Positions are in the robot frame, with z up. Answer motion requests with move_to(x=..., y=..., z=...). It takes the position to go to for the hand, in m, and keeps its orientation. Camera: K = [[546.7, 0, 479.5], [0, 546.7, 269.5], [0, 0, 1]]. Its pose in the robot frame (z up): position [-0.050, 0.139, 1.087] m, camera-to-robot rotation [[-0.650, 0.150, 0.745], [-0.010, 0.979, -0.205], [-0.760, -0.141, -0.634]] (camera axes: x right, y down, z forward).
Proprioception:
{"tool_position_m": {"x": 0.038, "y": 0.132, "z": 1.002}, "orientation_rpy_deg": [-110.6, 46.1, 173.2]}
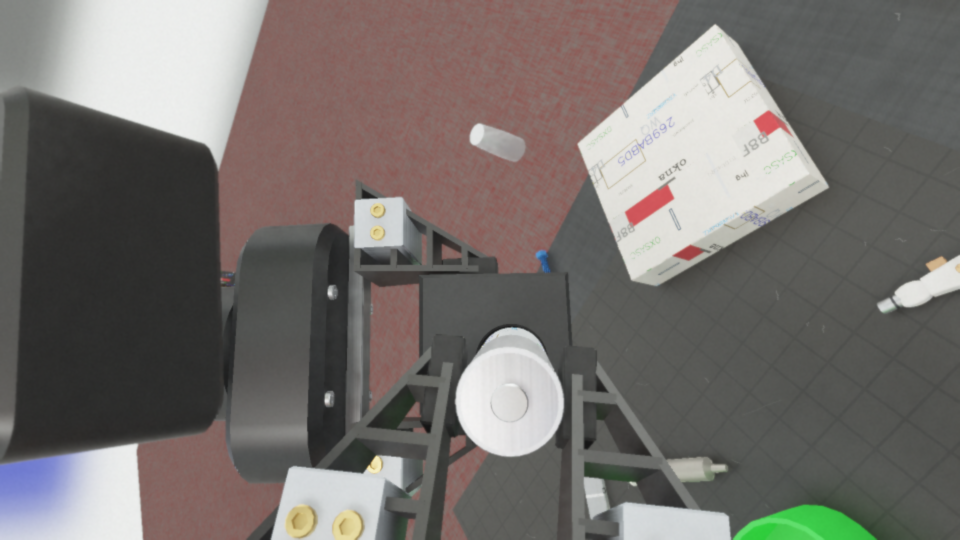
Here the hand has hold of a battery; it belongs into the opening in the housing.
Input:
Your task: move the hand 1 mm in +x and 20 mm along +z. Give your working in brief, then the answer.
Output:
Now at {"x": 0.038, "y": 0.132, "z": 1.002}
Move by {"x": 0.001, "y": 0.000, "z": 0.020}
x: 0.038 + 0.001 = 0.039
y: 0.132 + 0.000 = 0.132
z: 1.002 + 0.020 = 1.022
=> move_to(x=0.039, y=0.132, z=1.022)
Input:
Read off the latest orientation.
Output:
[-110.6, 46.1, 173.2]
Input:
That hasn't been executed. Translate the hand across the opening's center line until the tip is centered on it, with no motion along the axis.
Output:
move_to(x=0.038, y=0.132, z=1.002)
